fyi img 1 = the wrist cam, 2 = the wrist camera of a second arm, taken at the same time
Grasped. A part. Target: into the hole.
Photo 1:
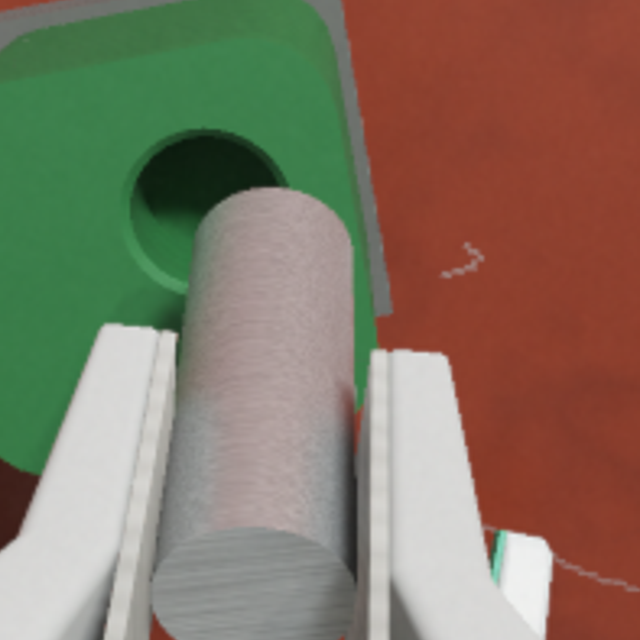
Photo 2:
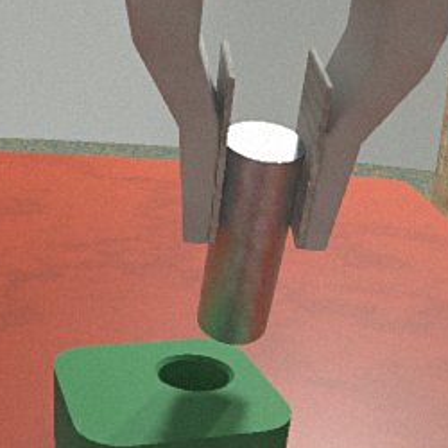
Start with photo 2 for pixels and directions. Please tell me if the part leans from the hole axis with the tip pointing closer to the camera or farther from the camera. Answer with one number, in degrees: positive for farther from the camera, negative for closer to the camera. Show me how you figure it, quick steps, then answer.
If it were straight, the part would be seen about 67° from end-on
It's seen about 50° from end-on
Its rear end leans 67 - 50 = 17° closer to the camera, so its tip points farther from the camera
Answer: 17
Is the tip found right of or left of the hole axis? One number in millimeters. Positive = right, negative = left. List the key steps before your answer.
Tip at [231, 320], hole at [194, 371]
Gap along the axis ≈ 11.0 mm
Pushed straight in, it lands at [226, 373]
Its miss has a component of 32.1 px right
Scale that way ≈ 5.16 px/mm
Offset = 32.1 / 5.16 = 6.2 mm
Answer: 6.2
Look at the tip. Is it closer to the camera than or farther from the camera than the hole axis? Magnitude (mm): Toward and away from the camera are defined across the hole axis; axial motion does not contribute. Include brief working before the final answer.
Photo 2: tip at [231, 320], hole at [194, 371]
Photo 1: tip at [272, 255], hole at [206, 215]
Let g be the gap along the axis, d the offset away from photo 2's camera, and s the offset to the right in photo 2
s ≈ 6.2 mm
In photo 2 it looks 10.2 mm out along the axis: 0.89 g + 0.45 d - 0.01 s = 10.2
In photo 1 it looks 1.7 mm out along the axis: 0.27 g - 0.96 d - 0.08 s = 1.7
Solving: g = 11.1 mm, d = 0.8 mm
Answer: farther, 0.8 mm
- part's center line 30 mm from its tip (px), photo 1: [258, 510]
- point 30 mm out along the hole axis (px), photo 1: [175, 327]
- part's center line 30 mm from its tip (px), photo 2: [257, 184]
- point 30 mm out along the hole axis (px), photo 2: [206, 222]
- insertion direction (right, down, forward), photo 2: [-0.07, 0.92, 0.38]
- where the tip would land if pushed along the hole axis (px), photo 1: [276, 220]
